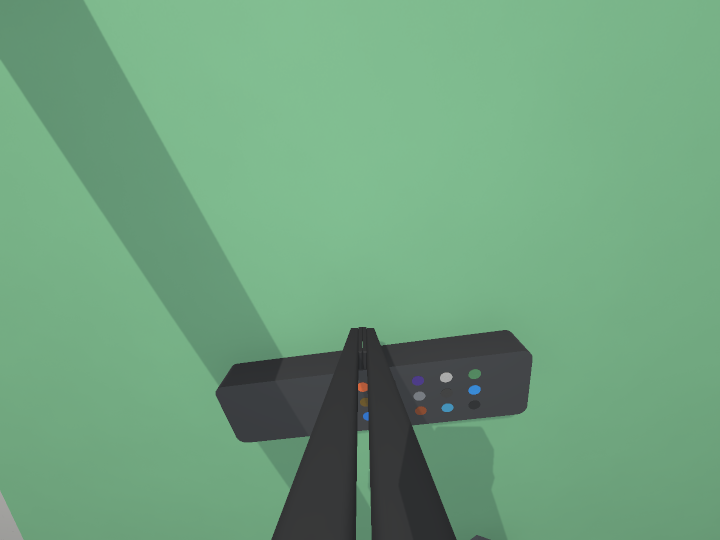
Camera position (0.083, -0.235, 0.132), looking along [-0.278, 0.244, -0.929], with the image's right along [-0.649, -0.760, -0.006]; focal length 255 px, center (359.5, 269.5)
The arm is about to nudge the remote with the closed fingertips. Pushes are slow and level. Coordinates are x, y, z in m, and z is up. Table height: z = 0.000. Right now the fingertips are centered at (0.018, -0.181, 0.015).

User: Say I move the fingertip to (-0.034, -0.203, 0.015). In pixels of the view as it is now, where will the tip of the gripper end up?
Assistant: (449, 369)

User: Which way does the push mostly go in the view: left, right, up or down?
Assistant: right

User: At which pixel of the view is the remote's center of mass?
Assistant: (371, 388)

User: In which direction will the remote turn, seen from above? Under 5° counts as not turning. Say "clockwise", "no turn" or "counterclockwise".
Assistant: clockwise
